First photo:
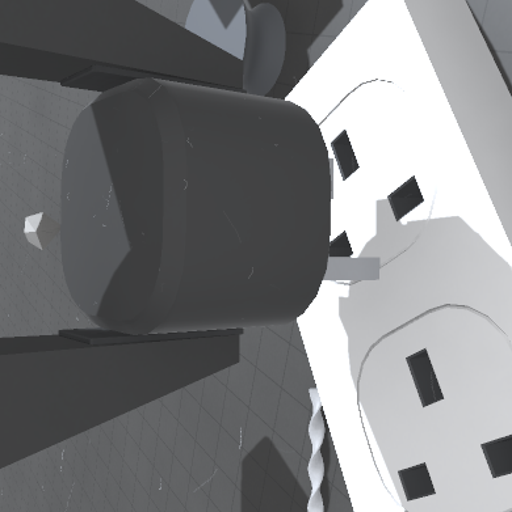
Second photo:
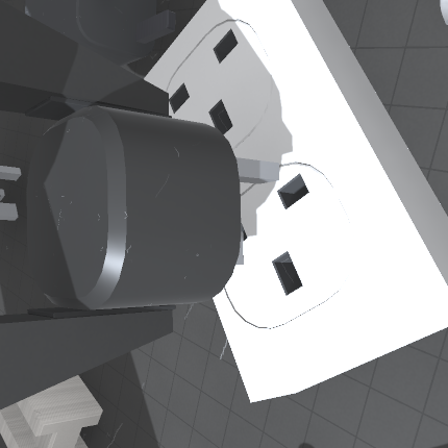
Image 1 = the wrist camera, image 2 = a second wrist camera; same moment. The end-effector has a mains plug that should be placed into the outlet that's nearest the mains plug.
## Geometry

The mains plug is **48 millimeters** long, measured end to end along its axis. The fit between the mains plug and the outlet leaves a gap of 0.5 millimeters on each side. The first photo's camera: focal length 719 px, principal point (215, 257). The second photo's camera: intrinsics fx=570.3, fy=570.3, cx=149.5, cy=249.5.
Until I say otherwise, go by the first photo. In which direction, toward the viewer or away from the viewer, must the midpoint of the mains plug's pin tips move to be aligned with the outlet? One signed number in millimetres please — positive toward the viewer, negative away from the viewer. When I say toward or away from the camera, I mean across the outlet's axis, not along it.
-4
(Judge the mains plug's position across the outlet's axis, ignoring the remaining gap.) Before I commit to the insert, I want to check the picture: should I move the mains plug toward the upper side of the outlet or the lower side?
Move it toward the upper side in the picture.
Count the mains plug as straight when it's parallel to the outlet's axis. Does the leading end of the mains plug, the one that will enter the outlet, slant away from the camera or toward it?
away
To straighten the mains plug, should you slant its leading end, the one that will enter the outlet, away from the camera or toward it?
toward
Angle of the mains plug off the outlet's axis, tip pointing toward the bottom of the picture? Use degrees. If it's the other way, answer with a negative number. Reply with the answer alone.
+2
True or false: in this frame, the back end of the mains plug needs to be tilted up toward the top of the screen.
False
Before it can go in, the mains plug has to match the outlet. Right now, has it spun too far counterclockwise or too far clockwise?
clockwise
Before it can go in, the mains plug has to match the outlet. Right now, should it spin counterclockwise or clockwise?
counterclockwise
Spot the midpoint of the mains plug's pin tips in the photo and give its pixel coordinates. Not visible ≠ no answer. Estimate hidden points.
(327, 218)
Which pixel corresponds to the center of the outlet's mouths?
(355, 185)
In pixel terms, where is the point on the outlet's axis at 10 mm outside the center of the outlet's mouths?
(317, 184)
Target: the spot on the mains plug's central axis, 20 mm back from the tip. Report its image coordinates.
(246, 214)
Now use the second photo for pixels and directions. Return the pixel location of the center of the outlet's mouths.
(275, 247)
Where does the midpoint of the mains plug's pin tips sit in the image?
(238, 218)
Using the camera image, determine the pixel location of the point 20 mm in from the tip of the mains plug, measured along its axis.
(173, 215)
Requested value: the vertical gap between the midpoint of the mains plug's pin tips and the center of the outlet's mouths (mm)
10 mm
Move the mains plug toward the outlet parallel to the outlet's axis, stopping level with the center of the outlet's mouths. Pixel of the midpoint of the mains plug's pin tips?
(264, 220)
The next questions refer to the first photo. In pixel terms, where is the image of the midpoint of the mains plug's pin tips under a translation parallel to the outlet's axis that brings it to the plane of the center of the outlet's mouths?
(366, 218)
